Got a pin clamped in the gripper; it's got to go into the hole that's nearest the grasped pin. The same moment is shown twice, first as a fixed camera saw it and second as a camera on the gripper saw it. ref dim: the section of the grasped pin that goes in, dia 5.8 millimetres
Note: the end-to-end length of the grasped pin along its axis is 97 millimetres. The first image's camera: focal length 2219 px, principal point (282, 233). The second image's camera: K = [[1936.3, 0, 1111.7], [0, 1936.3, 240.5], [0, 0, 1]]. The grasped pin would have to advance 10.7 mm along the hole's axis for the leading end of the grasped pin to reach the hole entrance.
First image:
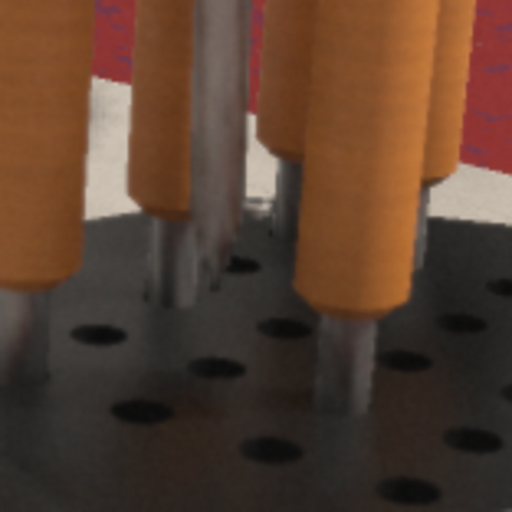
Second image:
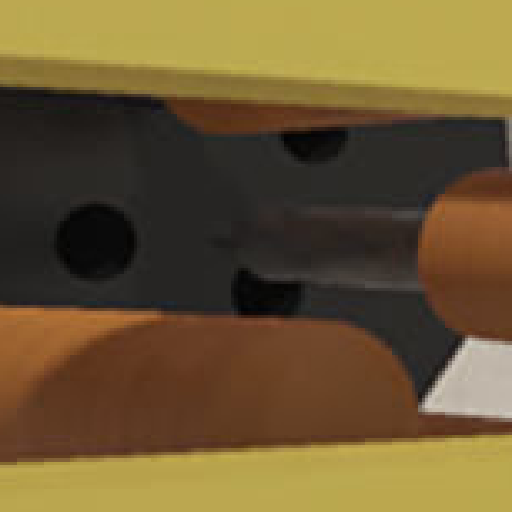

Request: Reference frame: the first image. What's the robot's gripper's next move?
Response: Swing the pin's rear end 2° right, pivoting on its tip. Move the pin 1 mm right and 5 mm farther from the camera. Then push it straight in.
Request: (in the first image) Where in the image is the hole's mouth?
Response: (216, 368)
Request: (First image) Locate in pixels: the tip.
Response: (214, 290)
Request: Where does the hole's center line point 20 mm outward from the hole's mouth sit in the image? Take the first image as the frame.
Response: (229, 193)
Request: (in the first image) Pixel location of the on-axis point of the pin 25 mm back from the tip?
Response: (221, 61)
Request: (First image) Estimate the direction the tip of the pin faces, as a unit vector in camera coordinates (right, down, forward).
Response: [-0.04, 0.94, 0.33]
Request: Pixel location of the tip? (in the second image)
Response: (217, 239)
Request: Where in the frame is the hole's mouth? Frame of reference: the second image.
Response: (96, 242)
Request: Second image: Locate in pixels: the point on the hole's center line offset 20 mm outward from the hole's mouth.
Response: (213, 241)
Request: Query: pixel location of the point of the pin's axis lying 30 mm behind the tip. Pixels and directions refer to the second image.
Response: (428, 251)
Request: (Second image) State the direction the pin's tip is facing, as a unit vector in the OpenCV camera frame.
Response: [-0.79, -0.03, 0.61]
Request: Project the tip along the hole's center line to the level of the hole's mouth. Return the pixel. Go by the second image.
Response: (156, 239)
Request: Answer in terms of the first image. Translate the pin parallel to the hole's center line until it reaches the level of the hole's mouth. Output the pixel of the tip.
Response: (207, 384)
